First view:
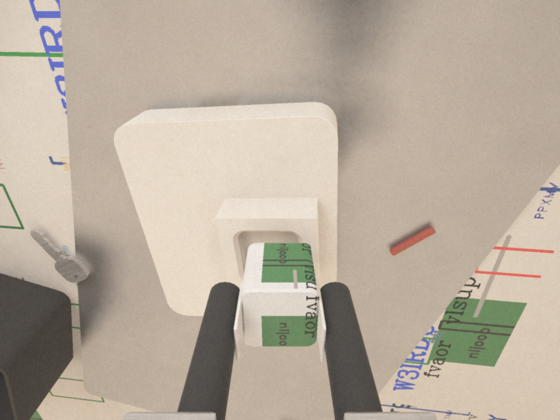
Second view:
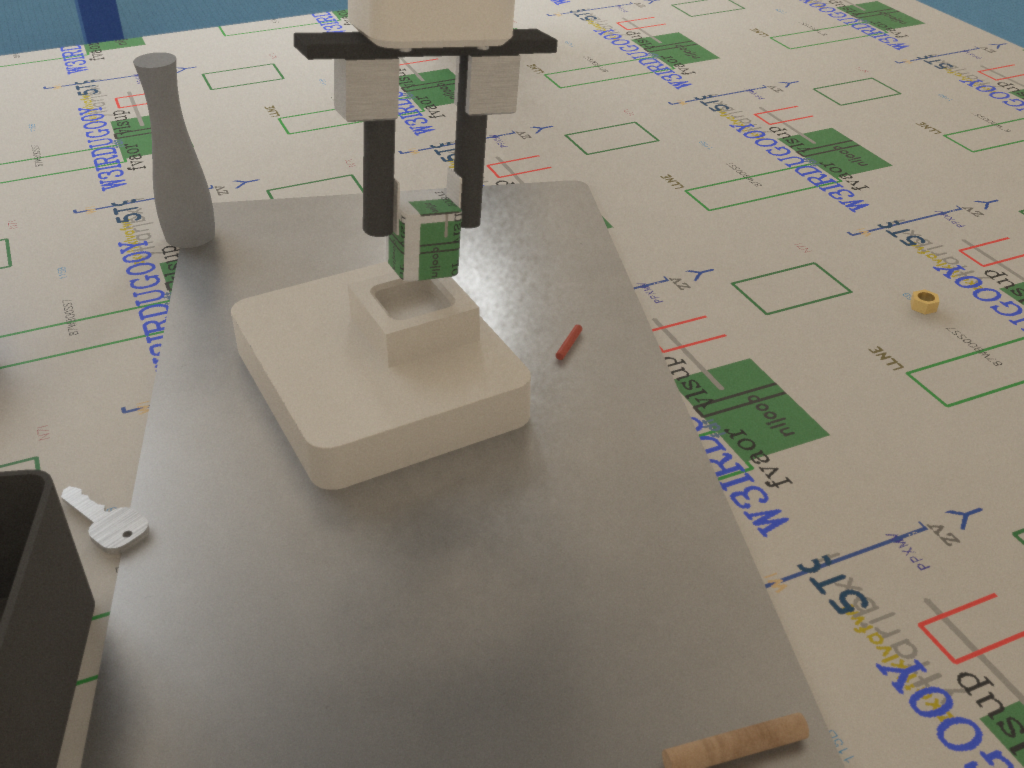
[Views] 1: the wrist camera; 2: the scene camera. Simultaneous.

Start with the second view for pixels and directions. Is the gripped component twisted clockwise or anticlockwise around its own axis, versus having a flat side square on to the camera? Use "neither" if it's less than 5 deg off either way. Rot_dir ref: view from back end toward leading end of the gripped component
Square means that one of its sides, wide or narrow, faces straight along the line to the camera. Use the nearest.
anticlockwise
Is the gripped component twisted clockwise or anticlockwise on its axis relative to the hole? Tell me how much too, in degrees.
clockwise, 4 deg
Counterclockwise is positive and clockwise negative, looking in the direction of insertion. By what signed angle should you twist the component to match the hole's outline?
+4°
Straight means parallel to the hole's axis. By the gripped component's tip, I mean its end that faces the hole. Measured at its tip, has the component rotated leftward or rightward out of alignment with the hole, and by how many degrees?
Leftward, 5°
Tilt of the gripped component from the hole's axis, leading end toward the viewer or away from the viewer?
toward
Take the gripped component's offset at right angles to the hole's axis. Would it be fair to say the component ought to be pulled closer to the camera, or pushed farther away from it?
pulled
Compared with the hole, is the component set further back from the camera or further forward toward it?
Further back
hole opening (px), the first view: (269, 258)
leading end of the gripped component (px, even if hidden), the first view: (279, 268)
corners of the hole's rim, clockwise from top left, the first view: (235, 233), (297, 234), (300, 282), (243, 280)
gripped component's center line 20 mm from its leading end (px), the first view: (279, 298)
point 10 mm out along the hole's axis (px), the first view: (266, 272)
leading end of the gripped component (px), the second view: (421, 267)
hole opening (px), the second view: (412, 295)
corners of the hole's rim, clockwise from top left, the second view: (371, 288), (427, 273), (454, 303), (396, 319)
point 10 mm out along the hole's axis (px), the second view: (411, 277)
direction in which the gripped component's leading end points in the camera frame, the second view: [-0.08, 0.86, 0.50]
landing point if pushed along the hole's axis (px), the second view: (422, 288)
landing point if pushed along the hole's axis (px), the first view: (282, 252)
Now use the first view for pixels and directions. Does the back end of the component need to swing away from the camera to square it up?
Yes
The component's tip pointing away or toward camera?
away
